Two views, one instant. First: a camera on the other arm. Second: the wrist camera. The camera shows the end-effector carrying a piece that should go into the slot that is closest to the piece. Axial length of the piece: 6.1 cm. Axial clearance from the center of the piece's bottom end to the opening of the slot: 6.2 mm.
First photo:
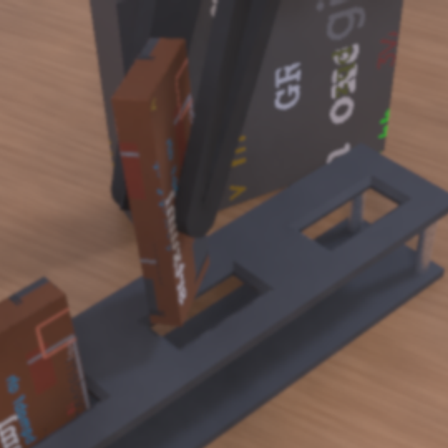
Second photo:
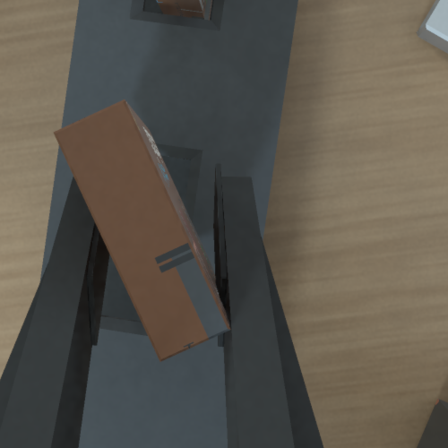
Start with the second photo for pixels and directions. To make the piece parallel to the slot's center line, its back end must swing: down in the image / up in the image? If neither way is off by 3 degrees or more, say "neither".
neither

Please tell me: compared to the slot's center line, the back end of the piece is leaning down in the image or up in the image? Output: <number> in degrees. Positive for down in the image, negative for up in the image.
1

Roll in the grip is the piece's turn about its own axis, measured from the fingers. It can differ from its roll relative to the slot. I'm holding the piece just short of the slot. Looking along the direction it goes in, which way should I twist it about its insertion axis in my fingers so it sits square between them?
Clockwise

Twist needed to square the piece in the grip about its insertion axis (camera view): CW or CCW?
CW

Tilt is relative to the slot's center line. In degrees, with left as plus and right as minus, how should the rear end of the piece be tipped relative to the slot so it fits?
+5°

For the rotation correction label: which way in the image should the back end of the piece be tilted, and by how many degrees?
Left, 5°

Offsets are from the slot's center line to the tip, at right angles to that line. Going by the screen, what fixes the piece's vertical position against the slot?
Bring it lower

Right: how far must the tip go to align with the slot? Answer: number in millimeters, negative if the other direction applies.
-3.7

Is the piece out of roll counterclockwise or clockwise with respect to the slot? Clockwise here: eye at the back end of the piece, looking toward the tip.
counterclockwise
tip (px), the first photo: (181, 293)
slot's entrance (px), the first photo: (206, 304)
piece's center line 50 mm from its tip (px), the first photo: (155, 114)
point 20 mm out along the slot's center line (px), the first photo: (203, 245)
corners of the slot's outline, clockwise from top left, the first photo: (147, 321), (233, 267), (264, 289), (178, 345)
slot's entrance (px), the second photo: (143, 238)
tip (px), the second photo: (160, 209)
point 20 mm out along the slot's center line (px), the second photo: (127, 246)
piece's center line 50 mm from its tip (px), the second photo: (147, 225)
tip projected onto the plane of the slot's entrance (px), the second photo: (163, 208)
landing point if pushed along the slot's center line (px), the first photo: (182, 310)

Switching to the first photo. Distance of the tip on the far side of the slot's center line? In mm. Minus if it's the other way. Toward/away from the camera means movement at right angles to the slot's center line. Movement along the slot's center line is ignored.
-1.6

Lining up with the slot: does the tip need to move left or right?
right
